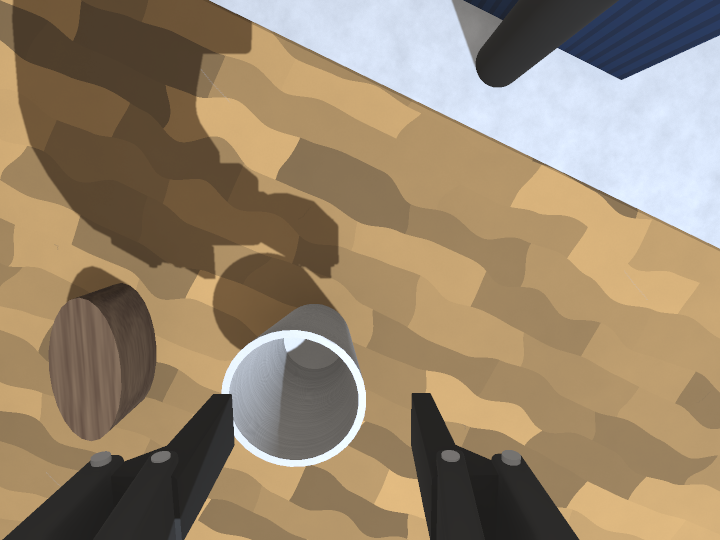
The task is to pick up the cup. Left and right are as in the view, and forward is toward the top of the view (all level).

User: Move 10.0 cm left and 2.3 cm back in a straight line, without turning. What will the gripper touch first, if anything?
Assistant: Nothing
